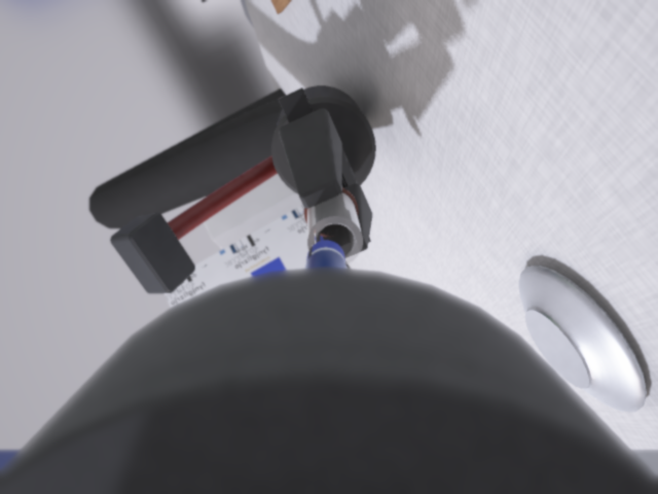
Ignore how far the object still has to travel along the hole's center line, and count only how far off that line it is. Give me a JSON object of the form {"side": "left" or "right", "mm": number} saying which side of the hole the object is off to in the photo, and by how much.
{"side": "left", "mm": 4.3}
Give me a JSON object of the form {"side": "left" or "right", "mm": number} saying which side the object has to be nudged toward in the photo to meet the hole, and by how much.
{"side": "right", "mm": 4.3}
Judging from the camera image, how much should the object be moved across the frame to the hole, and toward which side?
4.3 mm toward the right
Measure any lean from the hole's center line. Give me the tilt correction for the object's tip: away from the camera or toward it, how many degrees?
Toward the camera, 11°
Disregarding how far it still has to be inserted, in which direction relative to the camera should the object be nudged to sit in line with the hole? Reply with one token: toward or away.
toward
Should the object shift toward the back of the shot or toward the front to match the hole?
Toward the front
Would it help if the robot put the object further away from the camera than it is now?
No
